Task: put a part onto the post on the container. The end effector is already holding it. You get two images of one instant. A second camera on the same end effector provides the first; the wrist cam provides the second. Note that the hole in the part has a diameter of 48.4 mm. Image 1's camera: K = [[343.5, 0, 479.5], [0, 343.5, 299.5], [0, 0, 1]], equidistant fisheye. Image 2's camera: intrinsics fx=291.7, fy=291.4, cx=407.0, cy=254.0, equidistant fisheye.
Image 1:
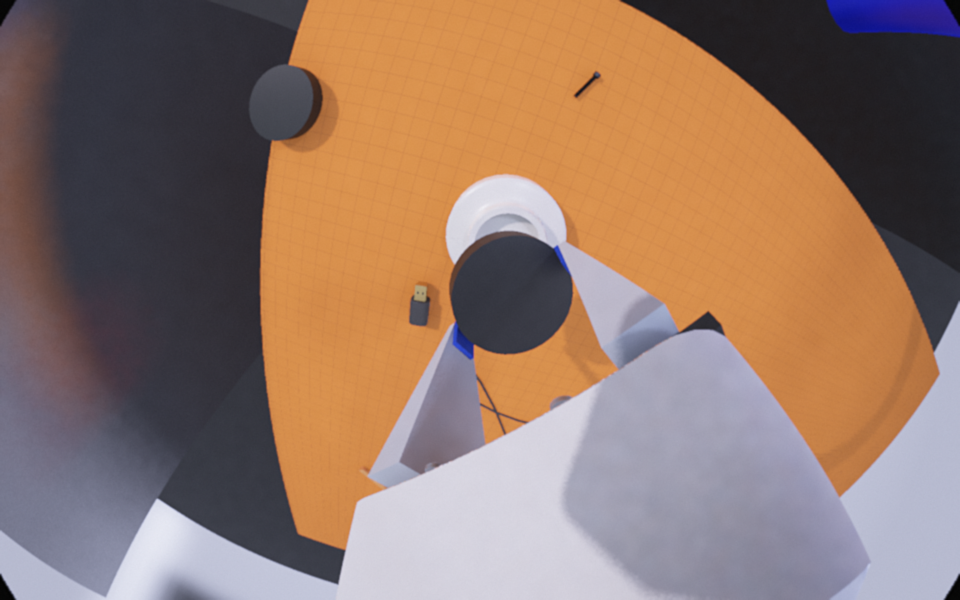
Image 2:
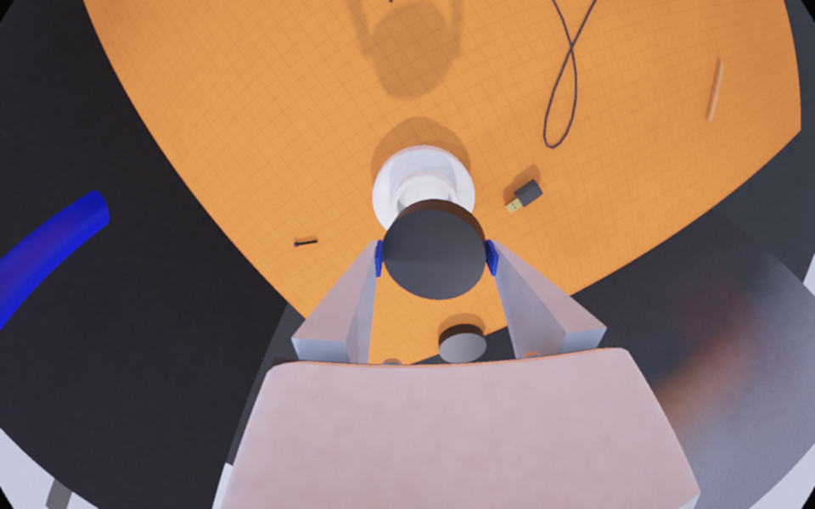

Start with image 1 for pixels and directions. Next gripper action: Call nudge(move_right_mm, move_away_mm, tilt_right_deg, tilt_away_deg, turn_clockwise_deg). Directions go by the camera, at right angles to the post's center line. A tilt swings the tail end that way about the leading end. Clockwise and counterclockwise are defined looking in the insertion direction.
nudge(2.9, -2.4, -12, 7, 0)
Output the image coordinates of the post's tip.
(507, 245)
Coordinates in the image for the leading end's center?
(506, 287)
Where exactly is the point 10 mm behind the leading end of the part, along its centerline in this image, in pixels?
(512, 294)
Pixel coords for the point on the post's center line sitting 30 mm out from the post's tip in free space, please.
(510, 265)
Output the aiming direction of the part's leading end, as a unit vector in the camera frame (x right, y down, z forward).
[-0.16, -0.33, 0.93]
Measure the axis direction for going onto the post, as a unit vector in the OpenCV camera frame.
[0.03, -0.47, 0.88]
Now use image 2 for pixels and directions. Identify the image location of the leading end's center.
(436, 244)
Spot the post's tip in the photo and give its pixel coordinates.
(425, 207)
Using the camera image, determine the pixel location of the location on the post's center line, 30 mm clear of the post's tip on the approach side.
(427, 227)
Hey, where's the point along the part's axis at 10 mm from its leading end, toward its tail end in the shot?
(433, 254)
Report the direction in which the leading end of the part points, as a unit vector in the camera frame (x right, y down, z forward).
[0.24, -0.51, 0.83]
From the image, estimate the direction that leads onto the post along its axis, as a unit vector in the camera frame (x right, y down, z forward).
[0.00, -0.53, 0.85]
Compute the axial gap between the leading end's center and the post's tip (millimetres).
51 mm
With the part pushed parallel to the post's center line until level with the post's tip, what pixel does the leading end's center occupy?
(430, 207)
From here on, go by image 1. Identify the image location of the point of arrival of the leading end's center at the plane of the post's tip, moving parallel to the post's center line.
(503, 249)
